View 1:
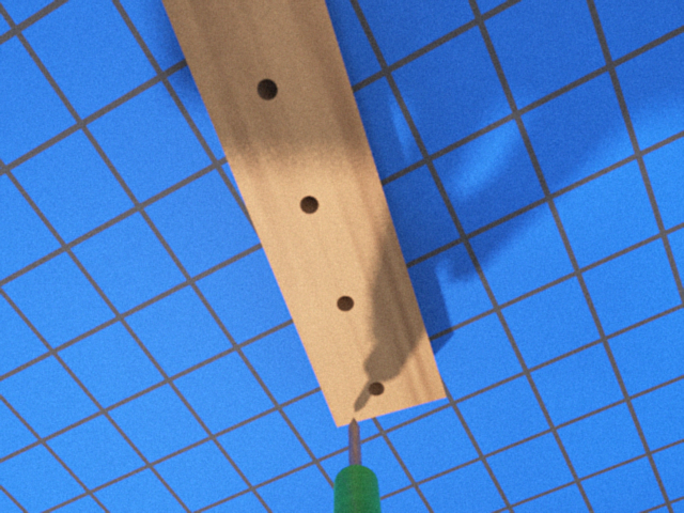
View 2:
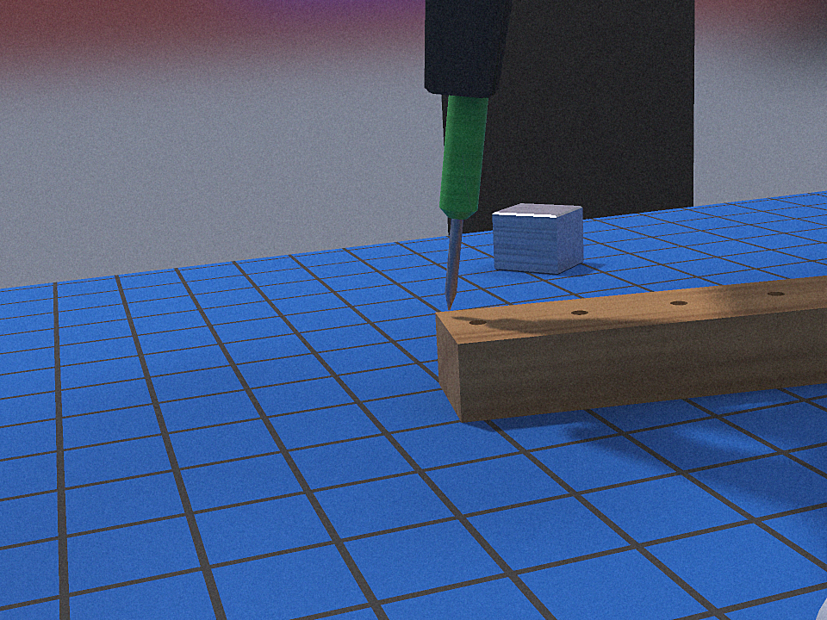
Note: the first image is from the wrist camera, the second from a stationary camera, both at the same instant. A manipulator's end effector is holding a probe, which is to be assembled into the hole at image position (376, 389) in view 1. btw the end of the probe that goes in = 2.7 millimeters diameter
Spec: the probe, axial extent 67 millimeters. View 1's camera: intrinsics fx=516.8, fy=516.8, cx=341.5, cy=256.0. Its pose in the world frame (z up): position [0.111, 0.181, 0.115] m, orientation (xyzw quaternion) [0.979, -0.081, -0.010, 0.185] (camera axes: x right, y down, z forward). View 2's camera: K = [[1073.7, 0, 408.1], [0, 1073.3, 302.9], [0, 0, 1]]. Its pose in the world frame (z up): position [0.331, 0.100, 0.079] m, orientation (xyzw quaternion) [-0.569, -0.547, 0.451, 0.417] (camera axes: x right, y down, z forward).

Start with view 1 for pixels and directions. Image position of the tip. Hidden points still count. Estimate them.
(353, 418)

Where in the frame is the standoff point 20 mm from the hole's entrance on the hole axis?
(383, 452)

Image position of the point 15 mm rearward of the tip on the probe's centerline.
(355, 458)

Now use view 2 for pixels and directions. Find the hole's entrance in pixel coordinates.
(477, 322)

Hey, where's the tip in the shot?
(449, 310)

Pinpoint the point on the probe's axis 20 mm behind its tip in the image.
(457, 221)

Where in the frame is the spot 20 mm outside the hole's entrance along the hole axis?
(473, 231)

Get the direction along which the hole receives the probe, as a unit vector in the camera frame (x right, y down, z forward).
[0.06, 0.97, 0.24]

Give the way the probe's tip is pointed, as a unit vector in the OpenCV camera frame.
[-0.08, 0.96, 0.26]

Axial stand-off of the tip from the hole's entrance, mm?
1.4 mm

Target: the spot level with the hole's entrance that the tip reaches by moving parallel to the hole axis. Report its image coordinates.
(449, 316)

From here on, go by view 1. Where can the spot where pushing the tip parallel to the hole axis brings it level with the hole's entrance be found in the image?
(353, 414)

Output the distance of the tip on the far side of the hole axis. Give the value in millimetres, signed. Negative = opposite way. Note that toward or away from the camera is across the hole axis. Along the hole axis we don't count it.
+6.4

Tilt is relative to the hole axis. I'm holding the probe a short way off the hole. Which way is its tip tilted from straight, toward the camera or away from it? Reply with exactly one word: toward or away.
away

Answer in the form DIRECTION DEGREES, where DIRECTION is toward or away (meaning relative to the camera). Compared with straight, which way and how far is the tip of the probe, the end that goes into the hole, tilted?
away 8

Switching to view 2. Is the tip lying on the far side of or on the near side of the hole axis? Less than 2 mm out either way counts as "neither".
far side

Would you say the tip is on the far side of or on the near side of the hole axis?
far side
